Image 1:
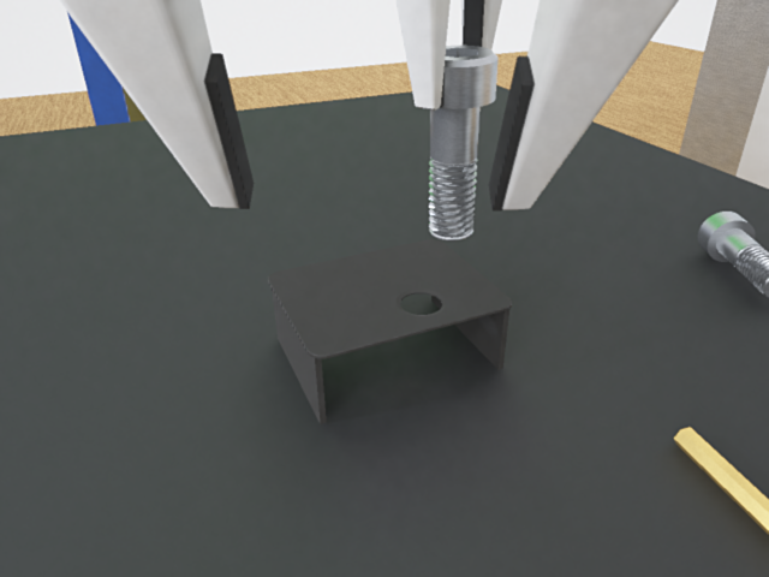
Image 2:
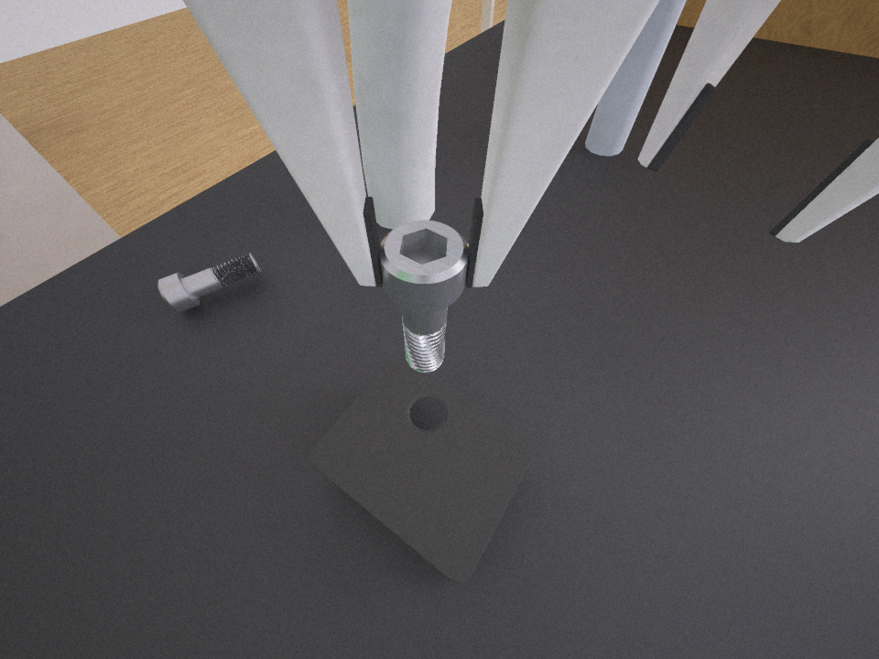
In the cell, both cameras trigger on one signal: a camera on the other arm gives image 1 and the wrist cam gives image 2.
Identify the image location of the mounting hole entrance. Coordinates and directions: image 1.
[421, 302]
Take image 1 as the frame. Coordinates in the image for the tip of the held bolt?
[451, 231]
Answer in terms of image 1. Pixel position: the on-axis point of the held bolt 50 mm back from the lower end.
[454, 119]
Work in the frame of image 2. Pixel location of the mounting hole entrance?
[427, 412]
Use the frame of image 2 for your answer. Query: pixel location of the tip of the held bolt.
[424, 356]
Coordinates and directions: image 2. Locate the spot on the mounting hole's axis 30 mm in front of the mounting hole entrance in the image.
[425, 391]
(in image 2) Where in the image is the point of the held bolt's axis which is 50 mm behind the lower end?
[424, 294]
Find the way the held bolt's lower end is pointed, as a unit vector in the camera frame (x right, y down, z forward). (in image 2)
[-0.01, 0.56, 0.83]
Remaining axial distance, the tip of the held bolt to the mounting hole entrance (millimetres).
42 mm
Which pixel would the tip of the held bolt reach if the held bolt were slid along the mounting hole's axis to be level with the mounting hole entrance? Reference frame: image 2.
[427, 390]
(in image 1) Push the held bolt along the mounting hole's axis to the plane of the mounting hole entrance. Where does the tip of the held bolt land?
[447, 310]
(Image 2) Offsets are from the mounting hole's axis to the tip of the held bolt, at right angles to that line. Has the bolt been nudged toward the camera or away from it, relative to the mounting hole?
Away from it
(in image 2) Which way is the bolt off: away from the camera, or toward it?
away
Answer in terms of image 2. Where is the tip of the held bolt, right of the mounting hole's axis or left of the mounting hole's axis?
Right
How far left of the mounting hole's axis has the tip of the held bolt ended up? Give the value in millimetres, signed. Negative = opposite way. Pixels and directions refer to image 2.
-2
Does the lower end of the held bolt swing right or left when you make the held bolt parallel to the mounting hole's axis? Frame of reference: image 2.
Right
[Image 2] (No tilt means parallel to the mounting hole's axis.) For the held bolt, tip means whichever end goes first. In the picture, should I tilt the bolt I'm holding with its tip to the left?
No
